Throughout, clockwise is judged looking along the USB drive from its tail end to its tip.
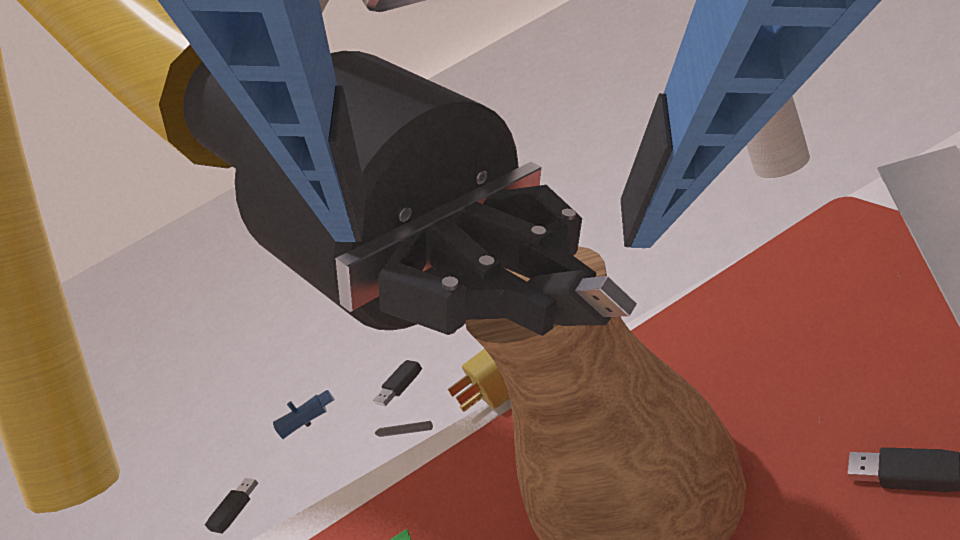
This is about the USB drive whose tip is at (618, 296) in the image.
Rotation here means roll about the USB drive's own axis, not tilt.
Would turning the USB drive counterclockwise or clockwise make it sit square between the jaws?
Counterclockwise
